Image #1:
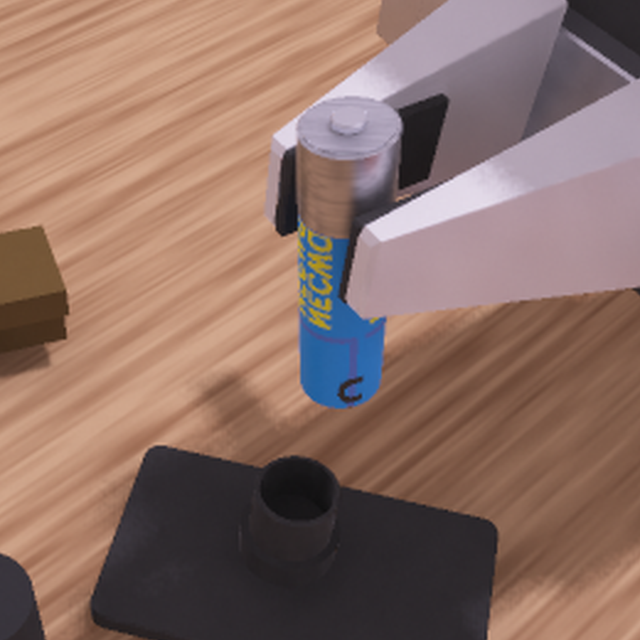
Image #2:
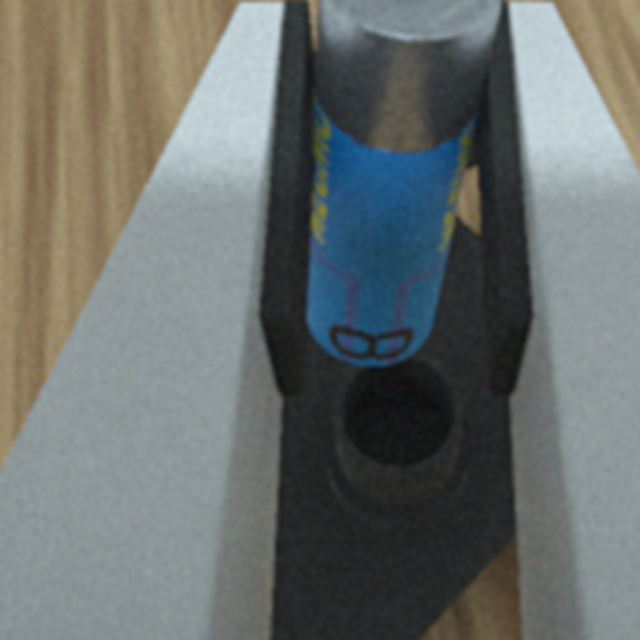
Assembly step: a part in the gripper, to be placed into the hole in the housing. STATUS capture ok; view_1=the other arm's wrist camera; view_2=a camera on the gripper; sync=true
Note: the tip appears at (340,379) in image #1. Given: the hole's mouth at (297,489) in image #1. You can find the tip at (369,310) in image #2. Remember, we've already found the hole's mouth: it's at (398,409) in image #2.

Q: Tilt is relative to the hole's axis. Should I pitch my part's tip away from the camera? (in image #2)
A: Yes.

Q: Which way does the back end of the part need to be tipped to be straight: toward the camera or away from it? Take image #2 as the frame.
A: The back end needs to be tipped toward the camera.

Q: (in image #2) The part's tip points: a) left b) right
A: a

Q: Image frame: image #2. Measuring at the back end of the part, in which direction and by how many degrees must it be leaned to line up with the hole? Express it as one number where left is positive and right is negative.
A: +5°

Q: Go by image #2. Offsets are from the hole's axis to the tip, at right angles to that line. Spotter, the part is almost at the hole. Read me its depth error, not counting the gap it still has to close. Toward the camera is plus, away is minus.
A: +1.9 mm

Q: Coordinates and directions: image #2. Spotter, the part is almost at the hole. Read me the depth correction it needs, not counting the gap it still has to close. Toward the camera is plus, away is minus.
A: -1.9 mm
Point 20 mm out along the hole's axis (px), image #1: (309,430)
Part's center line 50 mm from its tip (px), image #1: (349,124)
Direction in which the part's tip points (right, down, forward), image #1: [0.10, 0.55, 0.83]
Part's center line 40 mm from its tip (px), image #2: (400,61)
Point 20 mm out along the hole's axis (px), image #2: (398,353)
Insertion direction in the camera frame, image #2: [0.00, 0.58, 0.81]
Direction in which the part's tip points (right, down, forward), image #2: [-0.08, 0.65, 0.75]
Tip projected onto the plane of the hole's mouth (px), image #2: (375,423)
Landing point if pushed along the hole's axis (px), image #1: (314,496)
